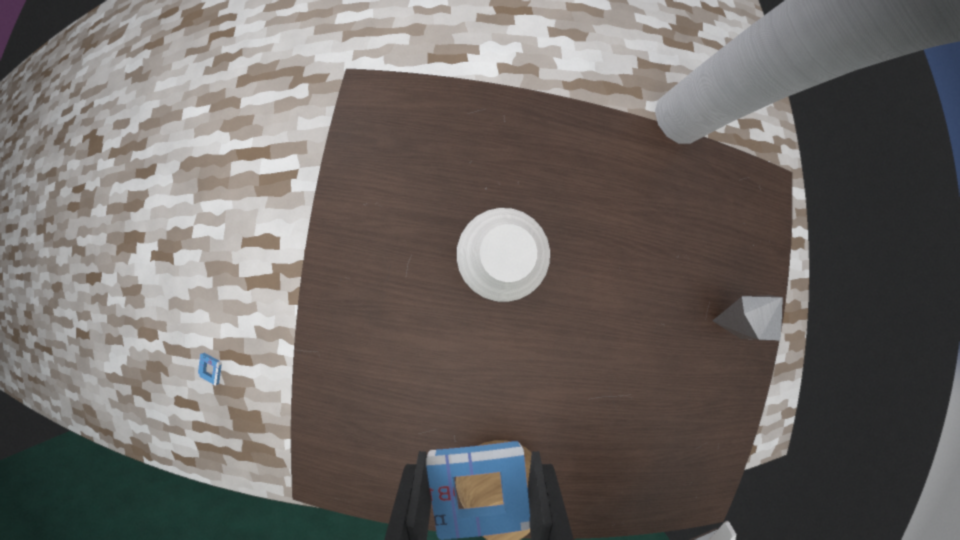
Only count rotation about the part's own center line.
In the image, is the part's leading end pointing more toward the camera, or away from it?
Away
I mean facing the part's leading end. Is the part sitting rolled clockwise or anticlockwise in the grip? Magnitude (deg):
Clockwise, 6.2°
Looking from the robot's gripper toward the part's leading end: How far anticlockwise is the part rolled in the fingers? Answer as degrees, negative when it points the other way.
6.2
